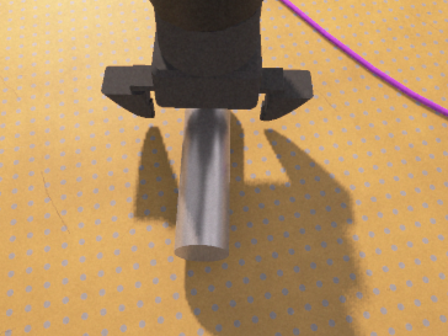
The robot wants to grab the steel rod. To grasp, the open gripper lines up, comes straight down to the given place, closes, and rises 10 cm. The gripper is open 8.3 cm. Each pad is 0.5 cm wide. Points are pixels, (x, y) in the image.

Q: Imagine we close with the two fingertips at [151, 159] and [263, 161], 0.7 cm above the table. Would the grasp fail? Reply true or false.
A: false
